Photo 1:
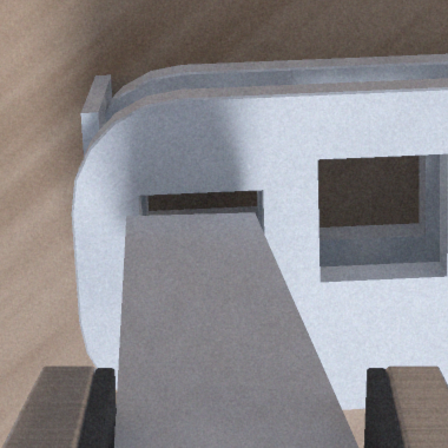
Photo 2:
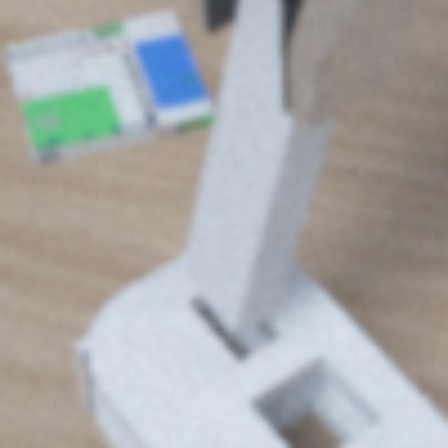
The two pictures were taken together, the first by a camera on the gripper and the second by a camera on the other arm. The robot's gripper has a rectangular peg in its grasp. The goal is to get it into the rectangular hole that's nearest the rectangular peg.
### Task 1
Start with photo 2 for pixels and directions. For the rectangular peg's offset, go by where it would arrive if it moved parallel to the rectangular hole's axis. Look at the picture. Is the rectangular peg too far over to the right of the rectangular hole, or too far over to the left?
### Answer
left
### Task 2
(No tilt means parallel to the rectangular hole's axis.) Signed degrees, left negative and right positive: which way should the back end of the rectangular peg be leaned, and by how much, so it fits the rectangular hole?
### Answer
-7°
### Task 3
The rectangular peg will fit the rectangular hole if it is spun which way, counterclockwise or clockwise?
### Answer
counterclockwise
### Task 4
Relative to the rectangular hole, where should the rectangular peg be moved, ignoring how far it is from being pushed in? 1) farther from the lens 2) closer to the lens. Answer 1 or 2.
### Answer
2
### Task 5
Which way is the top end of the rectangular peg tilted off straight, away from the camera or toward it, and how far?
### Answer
Away from the camera, 2 degrees
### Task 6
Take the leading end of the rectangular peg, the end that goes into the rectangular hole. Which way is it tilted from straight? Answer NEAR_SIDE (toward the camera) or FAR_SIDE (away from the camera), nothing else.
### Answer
NEAR_SIDE
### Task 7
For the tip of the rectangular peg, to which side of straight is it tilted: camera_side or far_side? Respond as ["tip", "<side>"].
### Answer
["tip", "camera_side"]
